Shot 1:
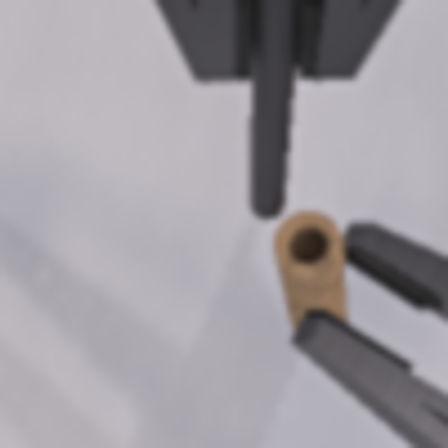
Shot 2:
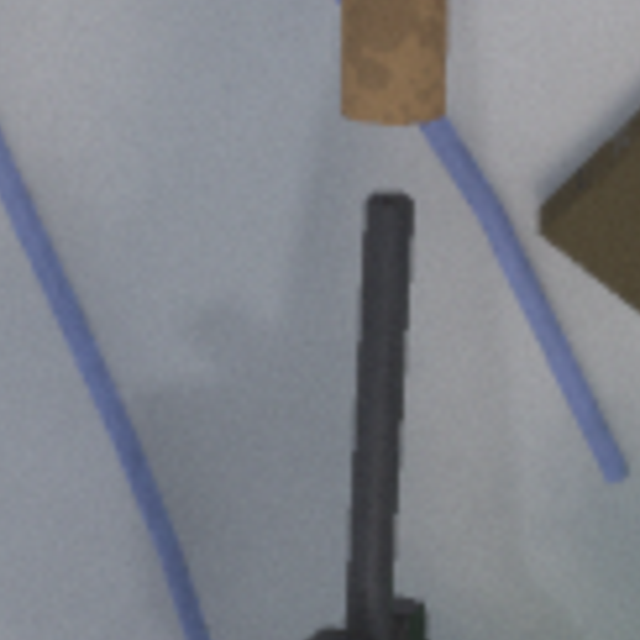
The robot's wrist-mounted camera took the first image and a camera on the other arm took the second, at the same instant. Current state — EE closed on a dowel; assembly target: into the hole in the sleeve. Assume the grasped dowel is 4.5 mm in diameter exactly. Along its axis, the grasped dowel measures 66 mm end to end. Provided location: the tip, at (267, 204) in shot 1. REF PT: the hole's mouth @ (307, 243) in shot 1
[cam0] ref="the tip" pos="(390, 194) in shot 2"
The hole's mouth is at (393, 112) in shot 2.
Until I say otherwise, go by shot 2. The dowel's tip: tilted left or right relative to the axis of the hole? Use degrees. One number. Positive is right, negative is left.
2
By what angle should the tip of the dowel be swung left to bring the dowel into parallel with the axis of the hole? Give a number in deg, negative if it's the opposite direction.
2
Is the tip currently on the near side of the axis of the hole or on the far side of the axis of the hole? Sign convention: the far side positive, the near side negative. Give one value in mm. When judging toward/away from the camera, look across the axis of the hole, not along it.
5.0
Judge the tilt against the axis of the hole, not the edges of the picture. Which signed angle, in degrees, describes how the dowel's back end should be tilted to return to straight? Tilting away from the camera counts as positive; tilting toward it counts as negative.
+4°
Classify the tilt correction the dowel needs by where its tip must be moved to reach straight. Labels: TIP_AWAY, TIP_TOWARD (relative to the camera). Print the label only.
TIP_TOWARD
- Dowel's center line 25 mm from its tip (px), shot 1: (270, 125)
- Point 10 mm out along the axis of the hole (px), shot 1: (303, 218)
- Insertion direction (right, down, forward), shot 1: [0.10, 0.20, 0.97]
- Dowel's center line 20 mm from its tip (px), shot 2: (379, 408)
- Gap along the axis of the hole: 8.5 mm
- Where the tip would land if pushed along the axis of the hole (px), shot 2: (391, 99)
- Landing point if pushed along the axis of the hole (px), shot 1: (272, 226)
